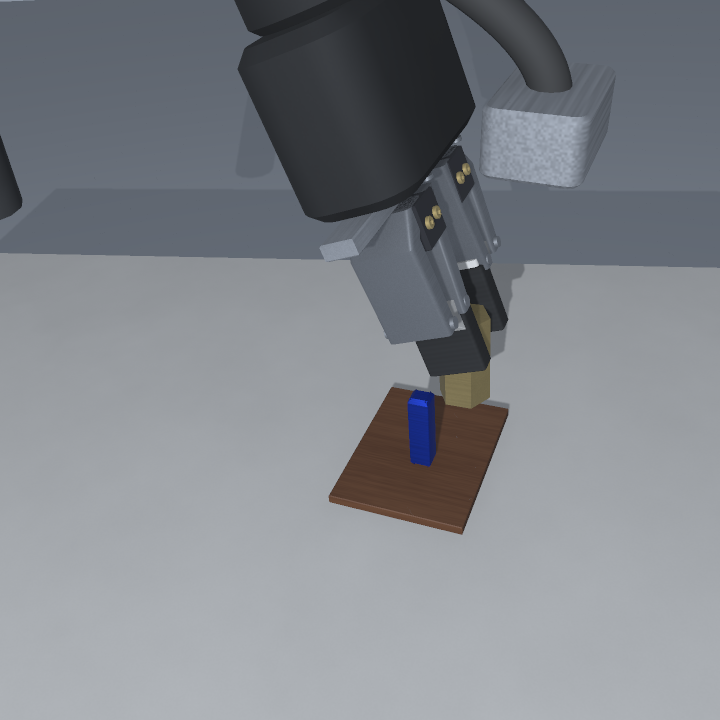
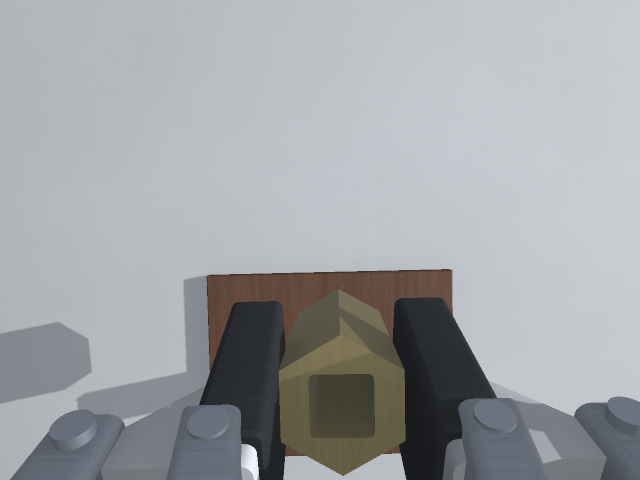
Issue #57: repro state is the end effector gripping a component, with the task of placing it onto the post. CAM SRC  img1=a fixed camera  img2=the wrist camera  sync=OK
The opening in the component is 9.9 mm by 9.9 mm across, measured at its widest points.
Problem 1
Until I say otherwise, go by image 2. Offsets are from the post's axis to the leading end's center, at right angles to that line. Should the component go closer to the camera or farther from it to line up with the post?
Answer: Farther
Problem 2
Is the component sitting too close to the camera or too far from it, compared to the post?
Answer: Too close
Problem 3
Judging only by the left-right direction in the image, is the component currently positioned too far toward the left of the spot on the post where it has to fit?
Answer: Yes
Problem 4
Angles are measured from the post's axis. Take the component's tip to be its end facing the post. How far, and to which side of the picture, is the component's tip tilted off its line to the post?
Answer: 2° to the right
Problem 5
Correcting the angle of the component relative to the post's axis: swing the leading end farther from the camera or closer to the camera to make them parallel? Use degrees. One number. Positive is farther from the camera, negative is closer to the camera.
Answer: +1
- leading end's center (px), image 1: (464, 393)
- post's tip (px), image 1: (420, 395)
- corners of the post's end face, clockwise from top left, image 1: (415, 388), (432, 391), (426, 402), (409, 399)
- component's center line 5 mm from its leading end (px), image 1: (464, 384)
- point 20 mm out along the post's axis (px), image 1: (419, 357)
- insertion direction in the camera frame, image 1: [0.08, 0.80, 0.59]
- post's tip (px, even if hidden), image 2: (363, 405)
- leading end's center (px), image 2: (339, 334)
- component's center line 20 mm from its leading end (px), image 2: (340, 362)
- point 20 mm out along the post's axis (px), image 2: (373, 448)
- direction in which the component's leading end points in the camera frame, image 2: [0.03, -0.07, 1.00]
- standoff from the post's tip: 0.001 m
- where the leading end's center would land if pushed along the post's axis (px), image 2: (339, 333)
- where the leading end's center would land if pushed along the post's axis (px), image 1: (464, 395)
